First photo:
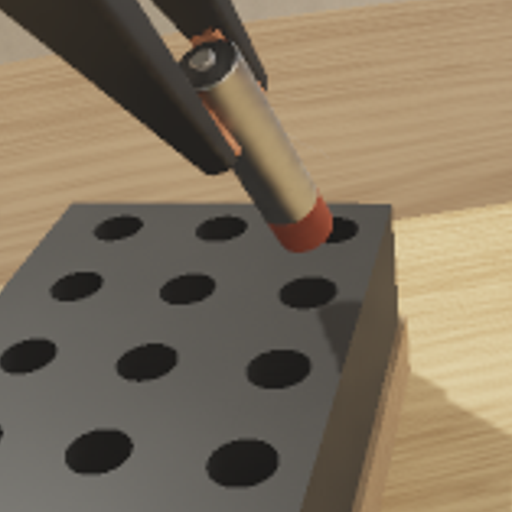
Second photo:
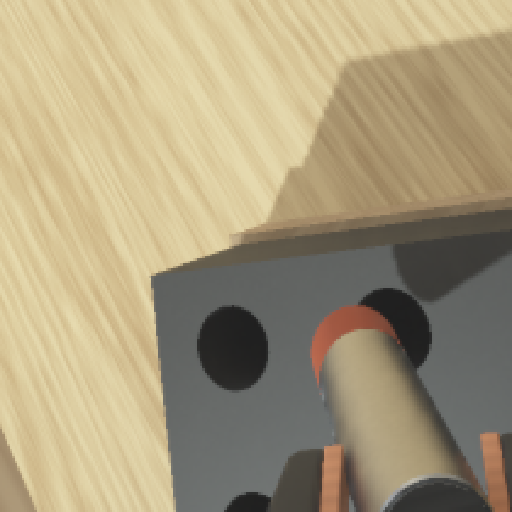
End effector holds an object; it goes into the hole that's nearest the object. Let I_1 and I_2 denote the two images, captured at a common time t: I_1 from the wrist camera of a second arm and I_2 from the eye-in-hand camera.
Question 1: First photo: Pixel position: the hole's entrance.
(307,292)

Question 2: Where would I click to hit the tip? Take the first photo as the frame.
(305,229)

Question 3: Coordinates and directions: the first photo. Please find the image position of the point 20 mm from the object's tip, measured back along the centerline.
(264,161)

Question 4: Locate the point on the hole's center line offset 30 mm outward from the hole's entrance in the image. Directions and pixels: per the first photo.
(290,144)

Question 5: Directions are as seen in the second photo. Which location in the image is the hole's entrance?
(390,332)

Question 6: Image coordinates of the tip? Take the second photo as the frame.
(354,350)

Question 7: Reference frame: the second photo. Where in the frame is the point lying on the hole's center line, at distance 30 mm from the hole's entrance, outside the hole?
(305,398)

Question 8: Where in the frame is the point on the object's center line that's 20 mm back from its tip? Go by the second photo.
(383,419)

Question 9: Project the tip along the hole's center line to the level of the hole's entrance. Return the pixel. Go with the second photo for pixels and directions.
(387,325)

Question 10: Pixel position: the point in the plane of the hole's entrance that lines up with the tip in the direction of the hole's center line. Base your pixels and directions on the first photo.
(312,291)

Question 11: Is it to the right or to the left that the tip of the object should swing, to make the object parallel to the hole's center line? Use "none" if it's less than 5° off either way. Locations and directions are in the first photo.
Left

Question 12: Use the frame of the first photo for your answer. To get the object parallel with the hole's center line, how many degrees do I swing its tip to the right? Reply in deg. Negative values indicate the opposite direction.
-16

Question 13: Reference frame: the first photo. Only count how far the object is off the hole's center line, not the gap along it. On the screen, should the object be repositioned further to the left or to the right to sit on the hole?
It should be repositioned further to the left.

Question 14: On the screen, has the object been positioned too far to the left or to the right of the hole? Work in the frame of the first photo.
It has been positioned too far to the right.

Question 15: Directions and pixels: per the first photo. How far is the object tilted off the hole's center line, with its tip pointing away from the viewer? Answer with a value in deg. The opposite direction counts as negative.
24

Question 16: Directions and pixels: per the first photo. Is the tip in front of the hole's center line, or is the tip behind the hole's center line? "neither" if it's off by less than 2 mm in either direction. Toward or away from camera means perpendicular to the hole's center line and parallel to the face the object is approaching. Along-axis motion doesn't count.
neither

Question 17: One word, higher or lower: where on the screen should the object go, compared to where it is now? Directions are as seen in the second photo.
lower

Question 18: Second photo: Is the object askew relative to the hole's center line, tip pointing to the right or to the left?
Left

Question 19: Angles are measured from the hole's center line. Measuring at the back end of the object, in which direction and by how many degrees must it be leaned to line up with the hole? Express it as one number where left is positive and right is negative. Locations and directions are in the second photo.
+28°
